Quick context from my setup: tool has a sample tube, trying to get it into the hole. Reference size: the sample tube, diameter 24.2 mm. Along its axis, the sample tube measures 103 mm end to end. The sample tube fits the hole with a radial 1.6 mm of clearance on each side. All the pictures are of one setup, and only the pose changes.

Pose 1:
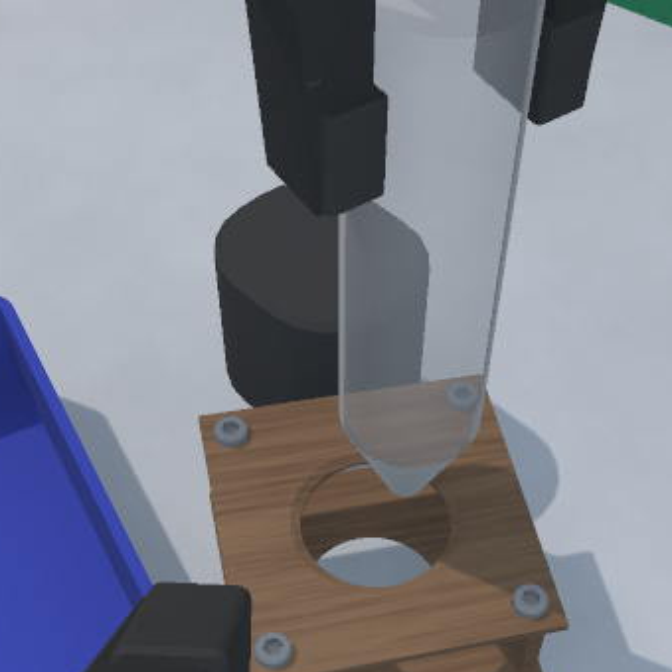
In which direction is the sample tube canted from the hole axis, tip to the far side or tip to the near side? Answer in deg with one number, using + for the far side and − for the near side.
0
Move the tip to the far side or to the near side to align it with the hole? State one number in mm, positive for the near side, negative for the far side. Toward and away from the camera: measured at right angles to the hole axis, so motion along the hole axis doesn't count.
+7.5
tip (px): x=404, y=483
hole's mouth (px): x=376, y=519

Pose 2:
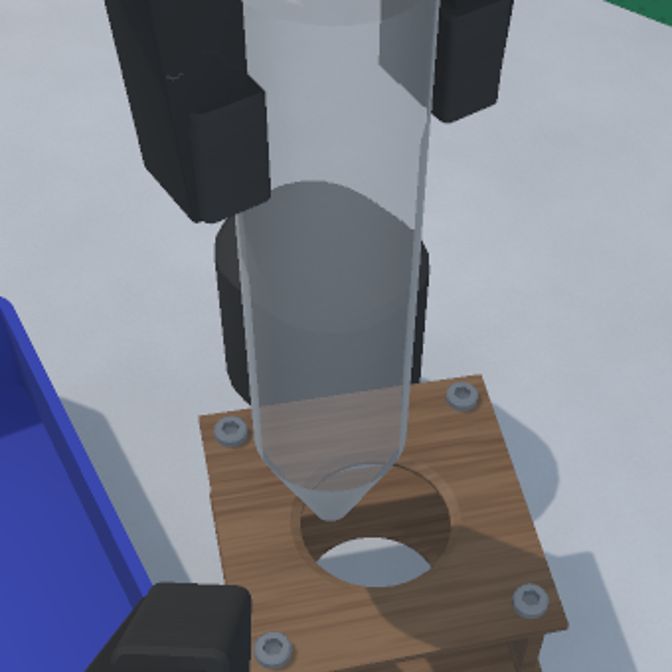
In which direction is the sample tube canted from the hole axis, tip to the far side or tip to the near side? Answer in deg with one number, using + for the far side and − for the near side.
0
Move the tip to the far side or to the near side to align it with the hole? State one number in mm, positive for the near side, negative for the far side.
-3.4
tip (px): x=330, y=506
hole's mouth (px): x=376, y=519

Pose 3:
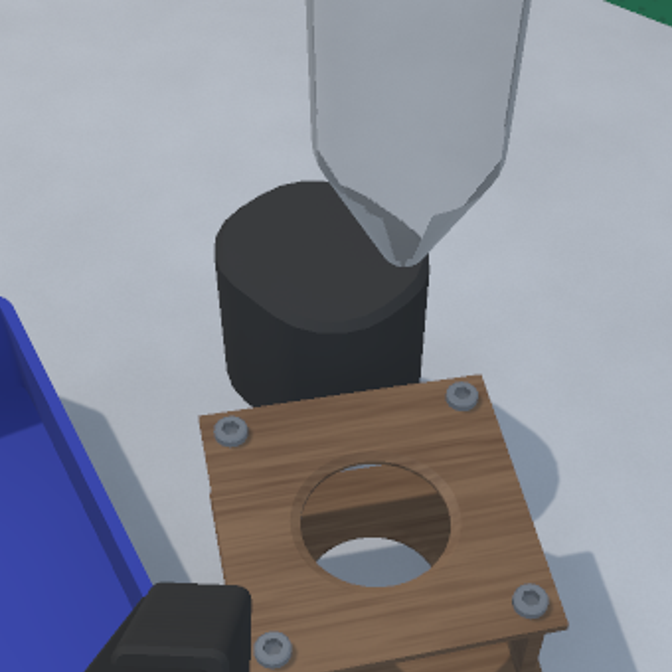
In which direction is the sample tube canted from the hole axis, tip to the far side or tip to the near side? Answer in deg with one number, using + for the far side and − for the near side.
+8
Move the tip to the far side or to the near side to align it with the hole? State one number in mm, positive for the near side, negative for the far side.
+1.6
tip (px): x=403, y=249
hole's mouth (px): x=376, y=519

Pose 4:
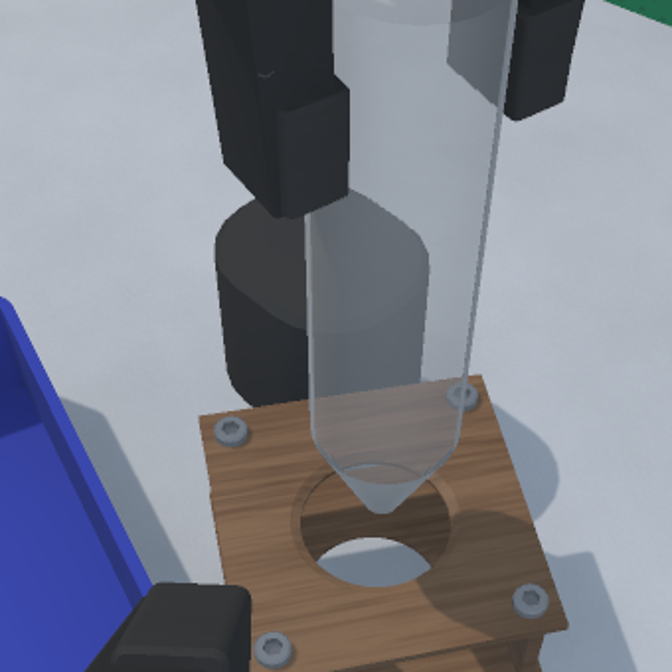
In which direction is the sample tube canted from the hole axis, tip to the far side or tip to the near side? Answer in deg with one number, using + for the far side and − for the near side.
0
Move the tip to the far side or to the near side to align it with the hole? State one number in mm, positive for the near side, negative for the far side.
-1.0
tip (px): x=381, y=499
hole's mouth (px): x=376, y=519

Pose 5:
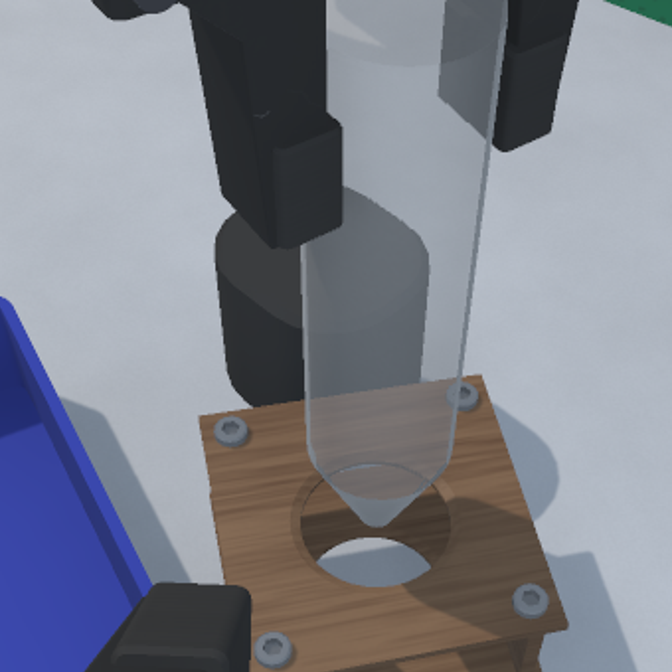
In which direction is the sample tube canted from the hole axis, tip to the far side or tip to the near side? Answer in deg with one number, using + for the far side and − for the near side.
0
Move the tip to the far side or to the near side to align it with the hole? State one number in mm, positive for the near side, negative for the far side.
0.0
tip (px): x=376, y=513
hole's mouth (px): x=376, y=519

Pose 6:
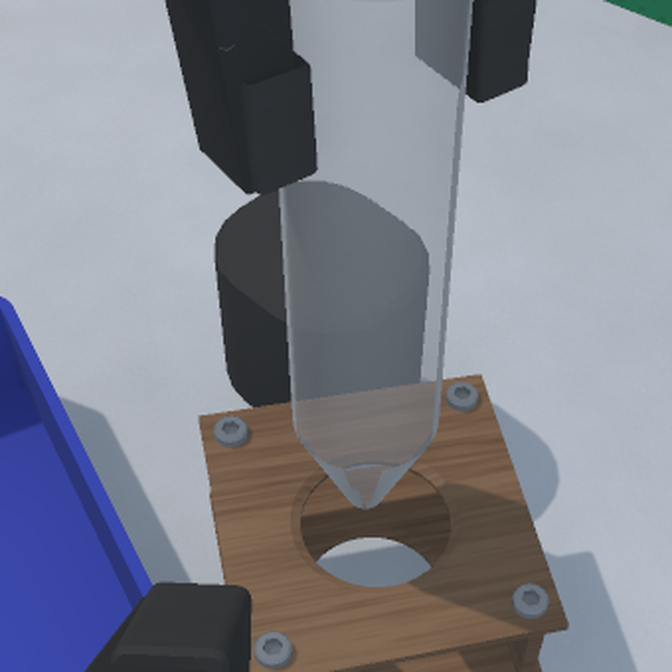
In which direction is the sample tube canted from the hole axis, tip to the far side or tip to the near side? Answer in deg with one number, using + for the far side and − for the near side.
-3
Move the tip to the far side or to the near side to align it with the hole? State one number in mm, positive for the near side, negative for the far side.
+2.4
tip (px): x=365, y=495
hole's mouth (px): x=376, y=519

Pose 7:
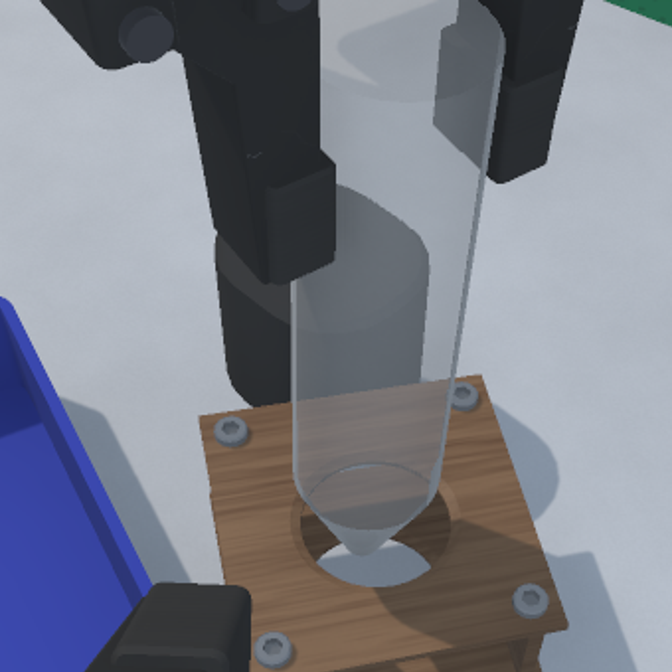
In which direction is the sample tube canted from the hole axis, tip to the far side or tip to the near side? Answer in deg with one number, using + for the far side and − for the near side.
-1
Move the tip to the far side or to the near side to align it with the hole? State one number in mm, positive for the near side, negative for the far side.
-5.1
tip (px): x=361, y=541
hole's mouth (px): x=376, y=519

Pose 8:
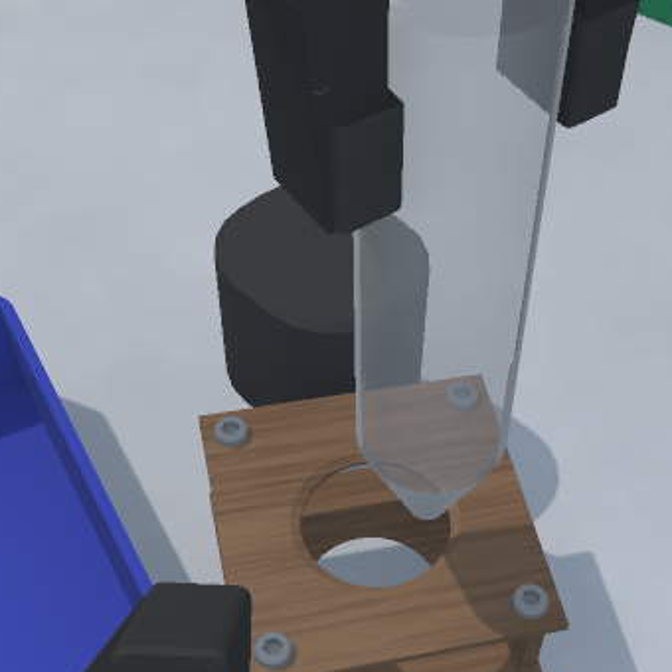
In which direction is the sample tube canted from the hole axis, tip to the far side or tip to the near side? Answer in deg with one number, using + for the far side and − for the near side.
+1
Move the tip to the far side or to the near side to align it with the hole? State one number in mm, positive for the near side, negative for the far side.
-2.6
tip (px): x=426, y=505
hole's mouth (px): x=376, y=519
